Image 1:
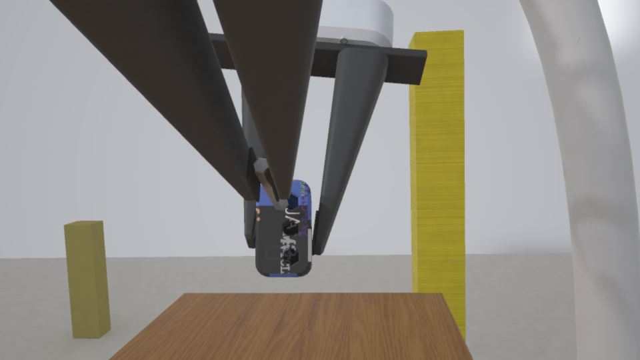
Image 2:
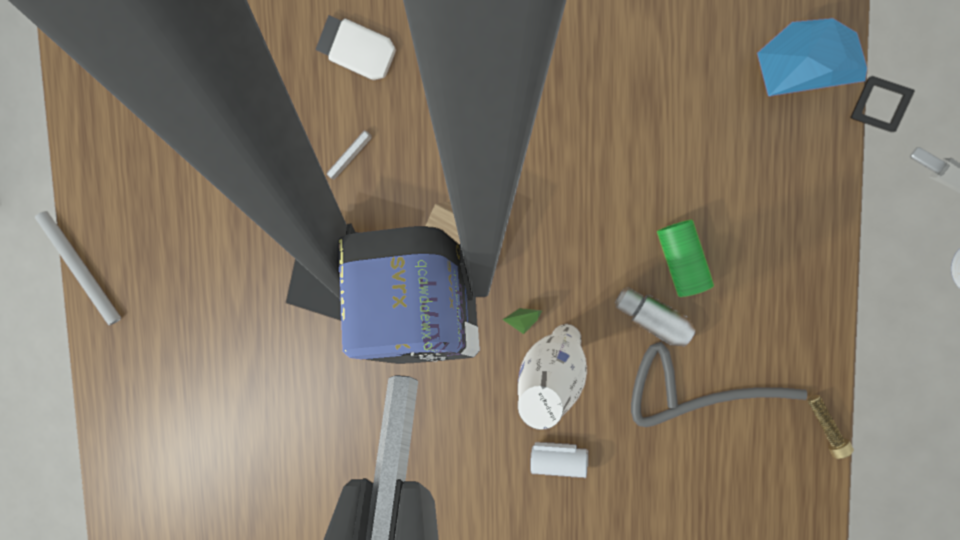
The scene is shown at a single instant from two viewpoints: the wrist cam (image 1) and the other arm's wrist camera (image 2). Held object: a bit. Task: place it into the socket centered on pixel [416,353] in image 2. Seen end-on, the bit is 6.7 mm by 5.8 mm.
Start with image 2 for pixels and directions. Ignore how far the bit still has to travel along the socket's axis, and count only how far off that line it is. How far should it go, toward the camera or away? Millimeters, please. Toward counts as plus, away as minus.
+2.8 mm

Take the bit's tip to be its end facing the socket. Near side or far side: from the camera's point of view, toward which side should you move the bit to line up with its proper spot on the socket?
Near side

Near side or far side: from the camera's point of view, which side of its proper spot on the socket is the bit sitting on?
Far side

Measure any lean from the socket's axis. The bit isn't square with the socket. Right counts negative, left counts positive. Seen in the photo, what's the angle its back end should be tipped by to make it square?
-10°

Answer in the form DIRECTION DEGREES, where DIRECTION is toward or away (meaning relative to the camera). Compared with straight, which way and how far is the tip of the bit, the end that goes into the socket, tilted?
away 10

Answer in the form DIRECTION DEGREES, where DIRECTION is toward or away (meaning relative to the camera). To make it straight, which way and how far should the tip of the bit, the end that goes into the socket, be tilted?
toward 10

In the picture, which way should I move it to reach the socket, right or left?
right

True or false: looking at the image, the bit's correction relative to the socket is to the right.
True

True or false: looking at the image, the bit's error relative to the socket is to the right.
False
